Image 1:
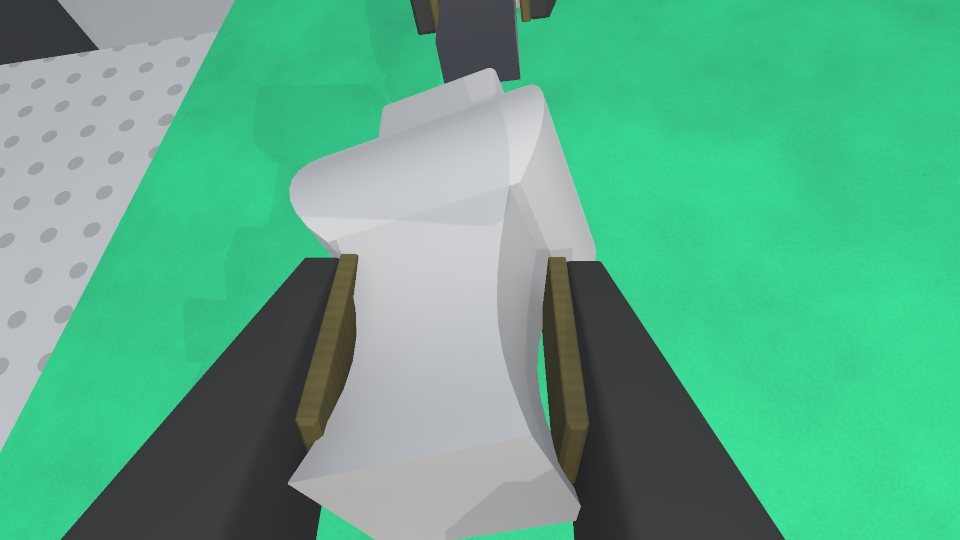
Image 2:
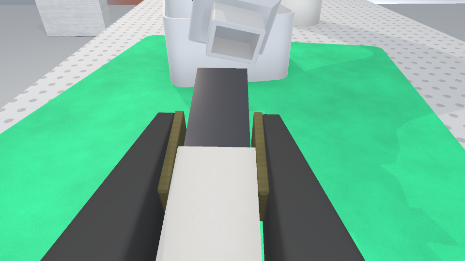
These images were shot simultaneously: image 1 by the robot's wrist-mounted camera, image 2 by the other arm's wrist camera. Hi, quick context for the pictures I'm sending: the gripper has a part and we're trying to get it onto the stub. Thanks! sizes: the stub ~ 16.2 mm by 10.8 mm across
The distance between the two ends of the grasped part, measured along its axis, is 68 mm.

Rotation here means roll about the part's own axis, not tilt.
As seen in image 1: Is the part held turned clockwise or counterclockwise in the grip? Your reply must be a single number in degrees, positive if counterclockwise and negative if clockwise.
21
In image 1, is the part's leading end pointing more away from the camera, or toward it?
away
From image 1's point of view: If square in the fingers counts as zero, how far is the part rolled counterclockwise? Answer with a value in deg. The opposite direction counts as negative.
21
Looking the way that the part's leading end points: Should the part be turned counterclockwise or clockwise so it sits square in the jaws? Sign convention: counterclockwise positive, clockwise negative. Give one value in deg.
-21
